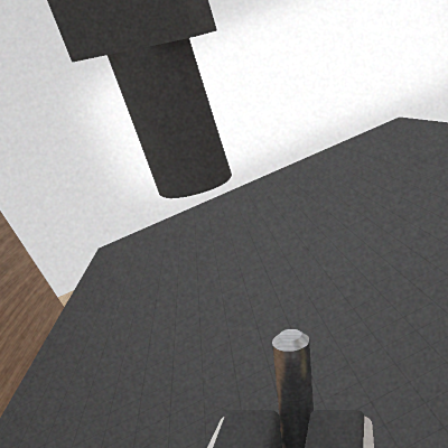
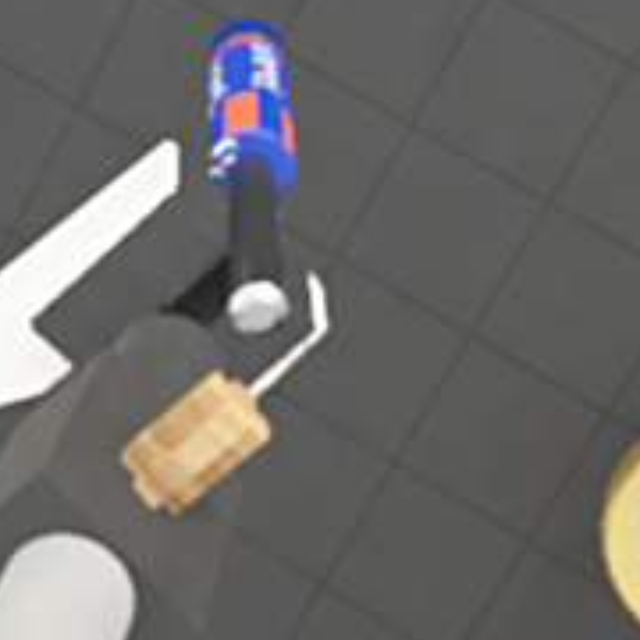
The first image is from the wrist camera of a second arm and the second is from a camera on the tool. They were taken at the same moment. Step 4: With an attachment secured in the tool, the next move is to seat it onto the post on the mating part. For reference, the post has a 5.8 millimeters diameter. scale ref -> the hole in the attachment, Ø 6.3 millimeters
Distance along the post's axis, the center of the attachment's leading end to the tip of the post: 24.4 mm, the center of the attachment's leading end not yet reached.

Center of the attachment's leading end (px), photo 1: (196, 185)
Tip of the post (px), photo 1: (290, 334)
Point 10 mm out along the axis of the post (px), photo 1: (285, 277)
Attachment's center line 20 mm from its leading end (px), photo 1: (143, 31)
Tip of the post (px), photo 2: (258, 314)
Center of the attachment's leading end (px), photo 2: (169, 367)
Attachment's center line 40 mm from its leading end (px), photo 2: (69, 592)
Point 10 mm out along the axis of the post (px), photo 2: (261, 362)
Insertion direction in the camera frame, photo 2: [0.00, -0.41, 0.91]
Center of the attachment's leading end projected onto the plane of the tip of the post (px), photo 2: (175, 247)
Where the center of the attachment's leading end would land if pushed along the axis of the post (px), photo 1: (218, 337)
